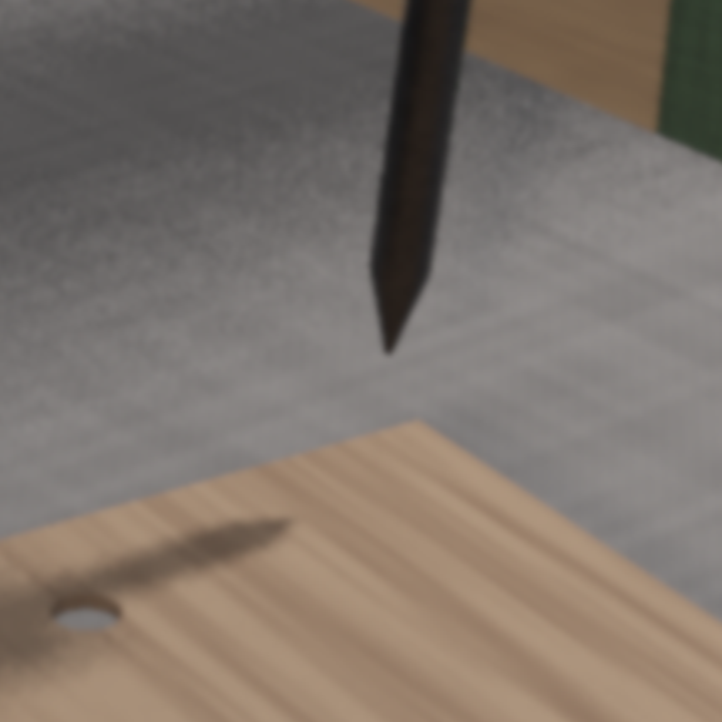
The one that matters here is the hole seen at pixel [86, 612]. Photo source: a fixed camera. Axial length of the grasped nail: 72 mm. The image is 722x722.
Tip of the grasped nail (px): (388, 352)
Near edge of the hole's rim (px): (84, 630)
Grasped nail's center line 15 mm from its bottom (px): (410, 193)
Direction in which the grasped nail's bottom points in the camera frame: [-0.07, 0.81, 0.59]
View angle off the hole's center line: 60°
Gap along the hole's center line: 14 mm
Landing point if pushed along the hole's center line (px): (378, 497)
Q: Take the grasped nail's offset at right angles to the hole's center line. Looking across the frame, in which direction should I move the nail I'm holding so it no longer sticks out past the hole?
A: To the left.
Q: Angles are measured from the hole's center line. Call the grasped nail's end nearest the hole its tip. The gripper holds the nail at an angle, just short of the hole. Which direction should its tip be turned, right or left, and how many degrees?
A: Right, 4 degrees
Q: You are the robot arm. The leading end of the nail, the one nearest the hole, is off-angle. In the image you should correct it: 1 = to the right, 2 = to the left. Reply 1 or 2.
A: 1
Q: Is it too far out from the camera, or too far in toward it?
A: Too far out from the camera, 22 mm.
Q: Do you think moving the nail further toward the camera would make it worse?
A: No
